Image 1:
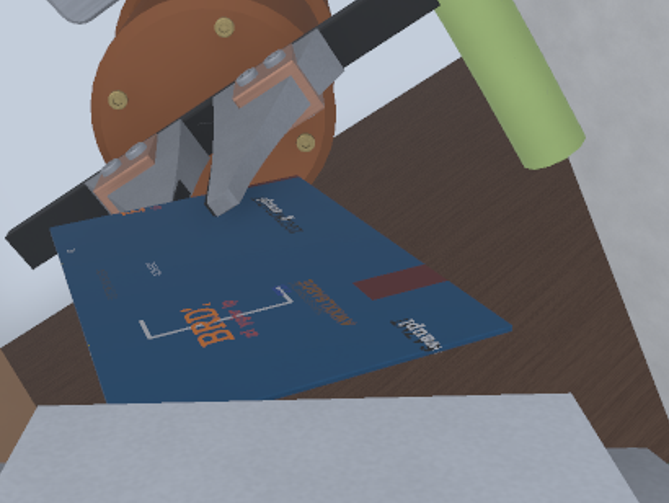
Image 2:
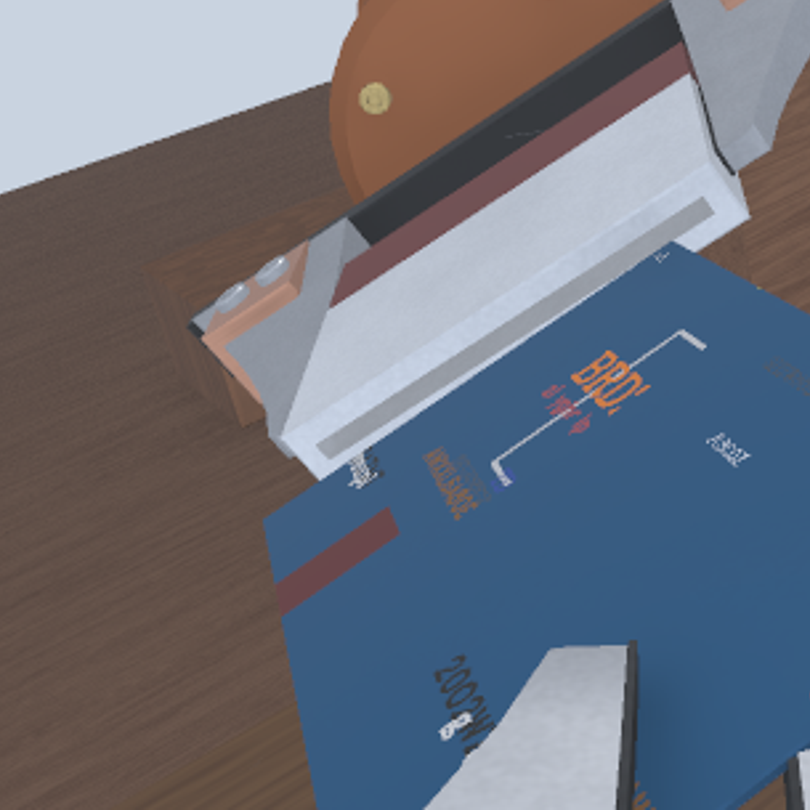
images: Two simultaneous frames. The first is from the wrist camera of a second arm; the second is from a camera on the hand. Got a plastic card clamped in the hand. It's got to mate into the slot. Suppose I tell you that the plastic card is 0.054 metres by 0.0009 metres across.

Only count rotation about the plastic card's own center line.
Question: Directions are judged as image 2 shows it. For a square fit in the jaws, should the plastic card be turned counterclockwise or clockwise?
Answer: Clockwise
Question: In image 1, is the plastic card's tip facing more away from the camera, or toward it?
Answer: Toward
